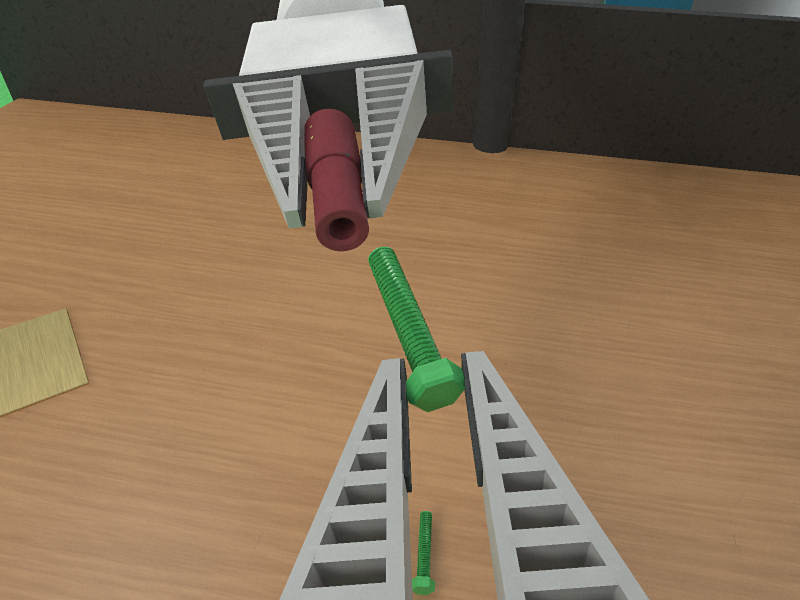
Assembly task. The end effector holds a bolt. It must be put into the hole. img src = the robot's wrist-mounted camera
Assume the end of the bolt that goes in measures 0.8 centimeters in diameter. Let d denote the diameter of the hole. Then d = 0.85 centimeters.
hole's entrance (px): (342, 231)
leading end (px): (381, 256)
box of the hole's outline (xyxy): [328, 220, 356, 242]
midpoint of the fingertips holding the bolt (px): (433, 364)
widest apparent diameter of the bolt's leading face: 27 px
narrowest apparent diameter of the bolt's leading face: 19 px
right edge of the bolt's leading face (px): (394, 252)
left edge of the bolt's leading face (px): (367, 259)
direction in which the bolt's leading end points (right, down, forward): [-0.31, -0.72, 0.62]
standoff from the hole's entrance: 20 mm
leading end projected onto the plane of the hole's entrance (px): (372, 214)
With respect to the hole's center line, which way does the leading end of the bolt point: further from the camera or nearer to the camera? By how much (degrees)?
4 deg nearer
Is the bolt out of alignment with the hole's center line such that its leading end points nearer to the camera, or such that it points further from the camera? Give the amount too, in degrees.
4 deg nearer
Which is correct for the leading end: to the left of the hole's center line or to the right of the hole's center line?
right
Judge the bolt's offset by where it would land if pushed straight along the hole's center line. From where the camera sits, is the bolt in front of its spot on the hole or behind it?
in front
